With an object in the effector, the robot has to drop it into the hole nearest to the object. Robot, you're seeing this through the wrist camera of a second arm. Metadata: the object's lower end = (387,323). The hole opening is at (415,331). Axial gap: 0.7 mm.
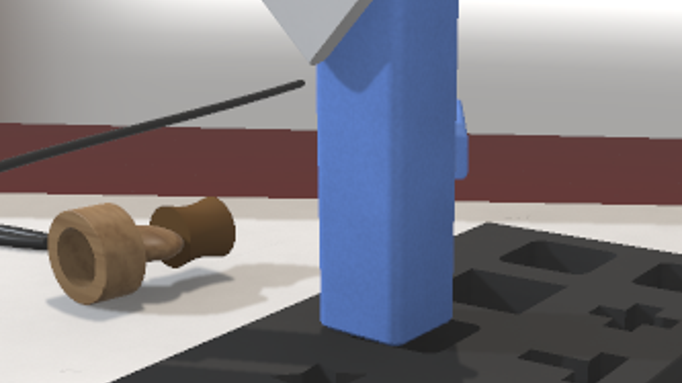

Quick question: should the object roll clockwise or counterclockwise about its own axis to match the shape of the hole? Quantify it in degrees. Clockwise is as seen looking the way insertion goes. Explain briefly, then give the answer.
Across its tip, its midline runs from (350,313) to (425,333)
Matched to the hole, that would run from (348,314) to (427,332)
So it's rolled about 5° clockwise
Answer: 5° counterclockwise
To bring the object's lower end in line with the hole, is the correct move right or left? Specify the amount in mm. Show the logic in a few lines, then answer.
Tip at (387,323), hole at (415,331)
Gap along the axis ≈ 0.7 mm
Pushed straight in, it lands at (387,326)
Its miss has a component of 28.5 px left
Scale that way ≈ 5.28 px/mm
Offset = 28.5 / 5.28 = 5.4 mm
Answer: 5.4 mm right
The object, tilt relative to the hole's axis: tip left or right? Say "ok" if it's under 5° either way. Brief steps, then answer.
Tip at (387,323)
50 mm back along its center line: (387,58)
If it were straight, that would be at (389,56)
The difference has a component of 2.0 px left
At about 5.67 px/mm, that's 2.0 / 5.67 = 0.4 mm
Its upper end leans asin(0.4 / 50) = 0° that way
Answer: ok
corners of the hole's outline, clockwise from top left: (342,335), (398,308), (486,326), (434,355)
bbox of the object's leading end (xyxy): [321, 300, 451, 347]
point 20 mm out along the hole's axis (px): (417,228)
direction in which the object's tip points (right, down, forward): [-0.03, 0.92, 0.39]
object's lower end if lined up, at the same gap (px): (415,327)
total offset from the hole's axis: 6.0 mm
